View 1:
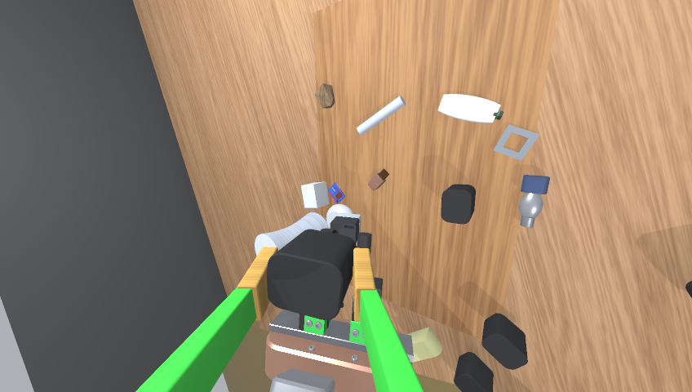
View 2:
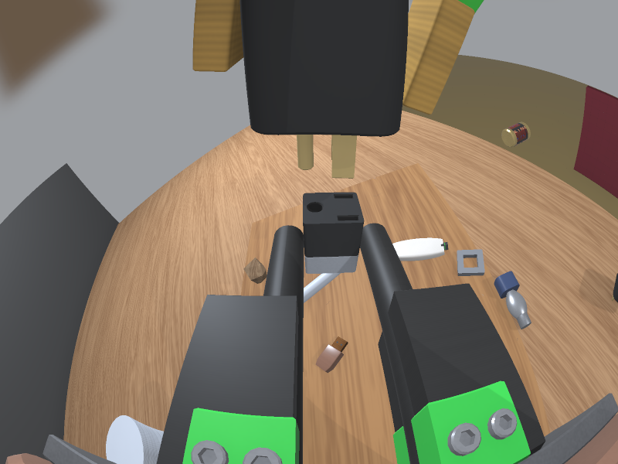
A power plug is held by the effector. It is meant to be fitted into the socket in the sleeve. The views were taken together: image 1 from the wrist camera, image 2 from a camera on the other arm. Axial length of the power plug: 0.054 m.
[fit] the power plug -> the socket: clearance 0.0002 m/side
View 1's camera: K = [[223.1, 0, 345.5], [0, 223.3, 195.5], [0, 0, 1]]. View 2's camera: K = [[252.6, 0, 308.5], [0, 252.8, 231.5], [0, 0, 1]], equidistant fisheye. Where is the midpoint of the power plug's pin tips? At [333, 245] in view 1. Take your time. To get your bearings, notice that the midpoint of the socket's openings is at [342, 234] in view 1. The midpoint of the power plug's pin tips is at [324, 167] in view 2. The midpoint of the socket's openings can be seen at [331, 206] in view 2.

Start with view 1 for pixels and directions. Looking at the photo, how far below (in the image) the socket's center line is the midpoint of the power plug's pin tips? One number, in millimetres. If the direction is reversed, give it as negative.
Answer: +1.8

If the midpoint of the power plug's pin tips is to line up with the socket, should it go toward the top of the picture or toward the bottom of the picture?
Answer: Up

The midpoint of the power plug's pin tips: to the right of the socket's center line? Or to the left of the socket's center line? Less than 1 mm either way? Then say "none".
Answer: Left
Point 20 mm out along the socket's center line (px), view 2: [333, 154]
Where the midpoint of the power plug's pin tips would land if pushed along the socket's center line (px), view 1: [339, 236]
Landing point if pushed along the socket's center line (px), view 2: [324, 210]

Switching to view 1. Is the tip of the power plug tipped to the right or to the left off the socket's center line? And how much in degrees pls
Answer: 0°
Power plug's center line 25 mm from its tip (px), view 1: [321, 260]
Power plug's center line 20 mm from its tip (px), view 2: [325, 103]
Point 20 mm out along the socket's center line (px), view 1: [335, 245]
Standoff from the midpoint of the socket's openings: 16.4 mm
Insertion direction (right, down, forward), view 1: [0.22, -0.21, 0.95]

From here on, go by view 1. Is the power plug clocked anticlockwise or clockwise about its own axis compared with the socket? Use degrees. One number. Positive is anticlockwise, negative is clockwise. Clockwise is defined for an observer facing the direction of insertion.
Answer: -4

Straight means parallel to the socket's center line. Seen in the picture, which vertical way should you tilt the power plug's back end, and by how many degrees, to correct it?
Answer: Down, 3°

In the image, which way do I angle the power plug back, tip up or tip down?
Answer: Tip up
